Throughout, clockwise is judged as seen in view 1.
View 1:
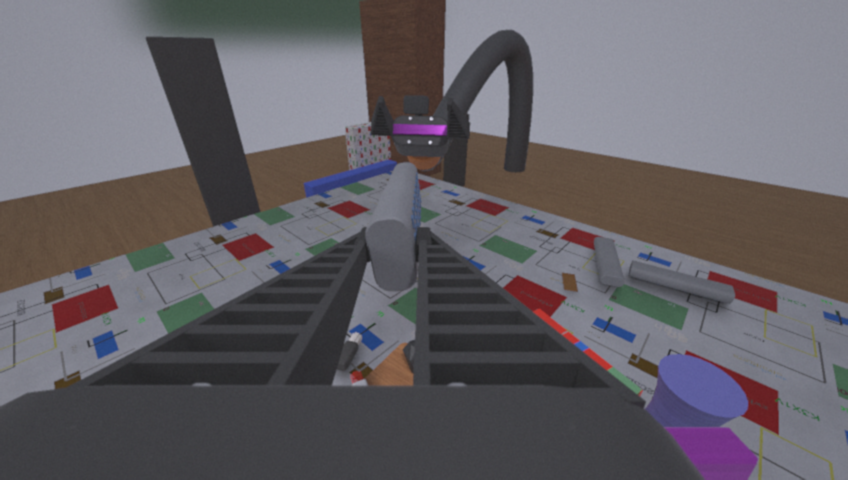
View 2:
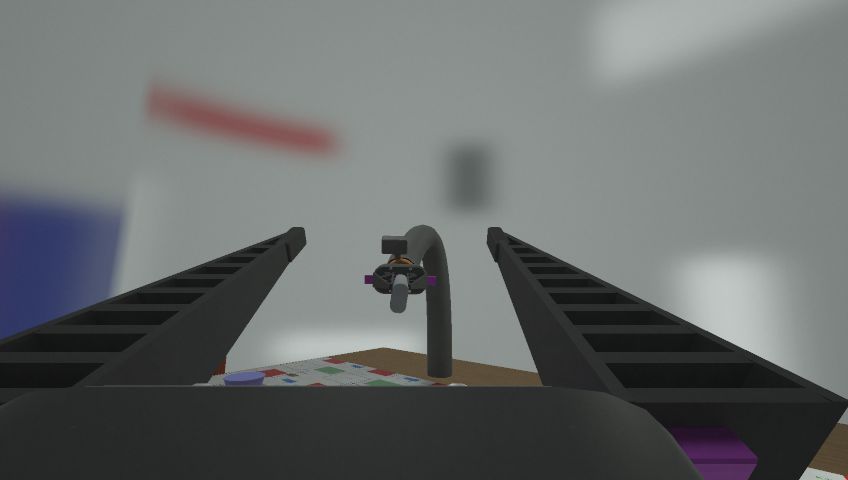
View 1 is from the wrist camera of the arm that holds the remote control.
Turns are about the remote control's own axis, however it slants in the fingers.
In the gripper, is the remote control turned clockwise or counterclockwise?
counterclockwise
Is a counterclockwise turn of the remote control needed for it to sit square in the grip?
no
